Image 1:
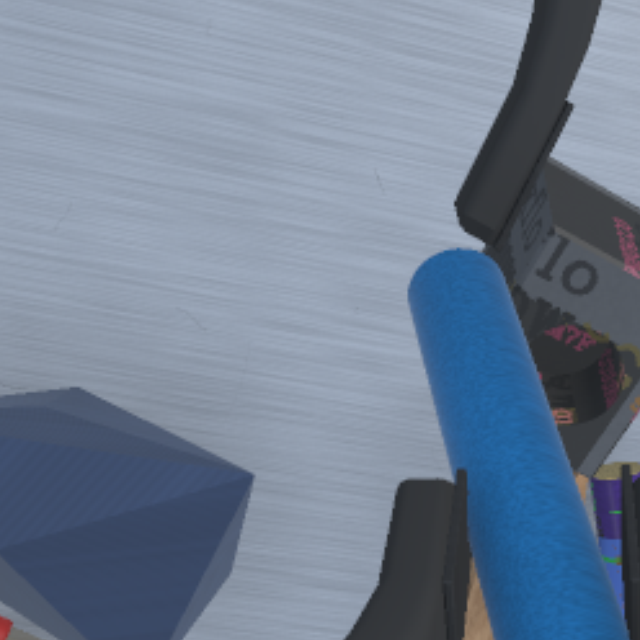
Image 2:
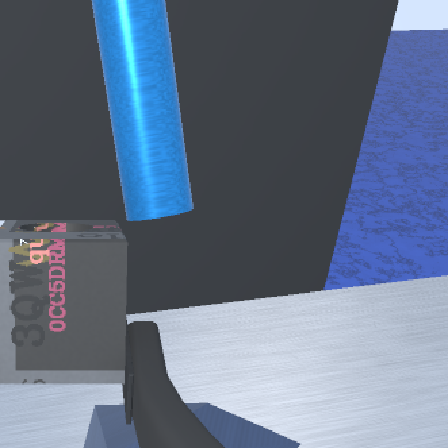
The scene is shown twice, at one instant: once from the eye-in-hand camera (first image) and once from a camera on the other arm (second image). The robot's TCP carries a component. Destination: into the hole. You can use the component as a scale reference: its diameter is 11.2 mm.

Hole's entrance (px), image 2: [56, 227]
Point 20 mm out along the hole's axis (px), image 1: [584, 464]
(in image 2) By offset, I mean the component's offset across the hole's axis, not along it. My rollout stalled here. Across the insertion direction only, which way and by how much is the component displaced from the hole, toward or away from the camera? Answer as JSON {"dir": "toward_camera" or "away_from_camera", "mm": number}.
{"dir": "toward_camera", "mm": 3.1}
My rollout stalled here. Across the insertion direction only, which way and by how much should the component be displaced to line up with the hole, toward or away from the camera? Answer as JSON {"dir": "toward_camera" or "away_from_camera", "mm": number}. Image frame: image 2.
{"dir": "away_from_camera", "mm": 3.1}
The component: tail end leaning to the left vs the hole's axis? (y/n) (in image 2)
Yes
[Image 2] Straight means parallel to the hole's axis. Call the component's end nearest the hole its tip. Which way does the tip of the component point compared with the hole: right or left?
Right
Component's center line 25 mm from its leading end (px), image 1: [497, 425]
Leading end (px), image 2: [159, 214]
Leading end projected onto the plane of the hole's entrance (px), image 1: [456, 283]
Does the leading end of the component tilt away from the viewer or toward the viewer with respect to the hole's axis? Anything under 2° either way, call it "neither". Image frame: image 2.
neither
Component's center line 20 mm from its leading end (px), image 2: [141, 90]
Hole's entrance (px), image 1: [569, 376]
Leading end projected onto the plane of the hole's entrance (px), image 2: [159, 229]
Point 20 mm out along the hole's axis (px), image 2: [55, 106]
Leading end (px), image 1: [457, 293]
